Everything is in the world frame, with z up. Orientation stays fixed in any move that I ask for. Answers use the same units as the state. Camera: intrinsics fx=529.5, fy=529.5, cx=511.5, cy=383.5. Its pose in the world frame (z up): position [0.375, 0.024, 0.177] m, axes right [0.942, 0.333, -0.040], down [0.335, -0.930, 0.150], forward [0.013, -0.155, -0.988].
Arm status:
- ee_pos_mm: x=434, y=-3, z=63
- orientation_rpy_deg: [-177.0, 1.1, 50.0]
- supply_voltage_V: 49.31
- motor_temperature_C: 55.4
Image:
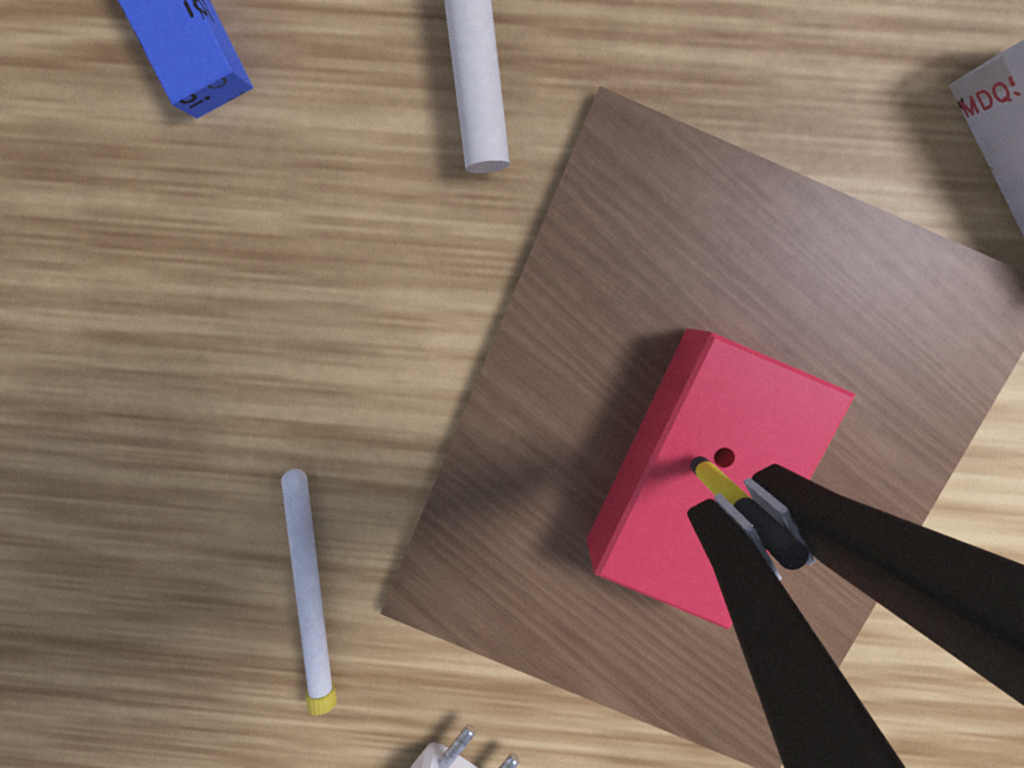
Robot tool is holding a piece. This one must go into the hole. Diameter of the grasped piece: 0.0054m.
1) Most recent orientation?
[-177.0, 1.1, 50.0]
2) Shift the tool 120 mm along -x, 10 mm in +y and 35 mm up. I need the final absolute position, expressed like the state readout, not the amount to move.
x=314, y=7, z=98
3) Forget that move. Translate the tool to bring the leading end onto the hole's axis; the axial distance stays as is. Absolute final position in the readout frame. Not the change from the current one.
x=441, y=1, z=63
